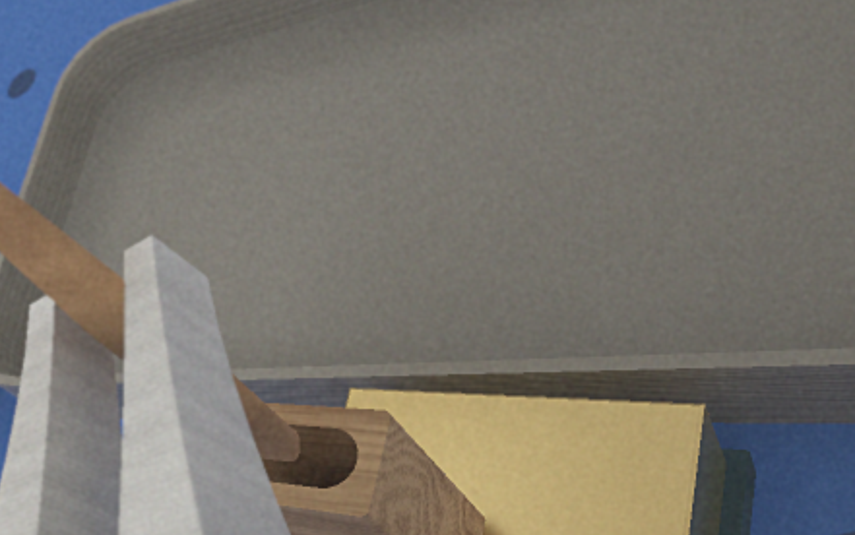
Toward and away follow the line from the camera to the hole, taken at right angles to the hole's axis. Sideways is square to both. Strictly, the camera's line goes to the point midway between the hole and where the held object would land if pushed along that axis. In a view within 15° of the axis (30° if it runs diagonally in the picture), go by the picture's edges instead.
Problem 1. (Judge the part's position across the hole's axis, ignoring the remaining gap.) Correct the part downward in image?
No

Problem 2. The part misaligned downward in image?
Yes

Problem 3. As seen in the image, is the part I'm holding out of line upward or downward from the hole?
downward

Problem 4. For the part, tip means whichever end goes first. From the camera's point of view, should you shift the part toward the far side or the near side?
The near side

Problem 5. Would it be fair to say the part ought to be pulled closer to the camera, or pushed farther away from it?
pulled

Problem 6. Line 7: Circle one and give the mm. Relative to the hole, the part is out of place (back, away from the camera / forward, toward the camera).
Back, away from the camera, 0.8 mm

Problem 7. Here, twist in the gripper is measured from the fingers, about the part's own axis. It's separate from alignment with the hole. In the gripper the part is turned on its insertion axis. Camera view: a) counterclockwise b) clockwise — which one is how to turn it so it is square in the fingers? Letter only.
a
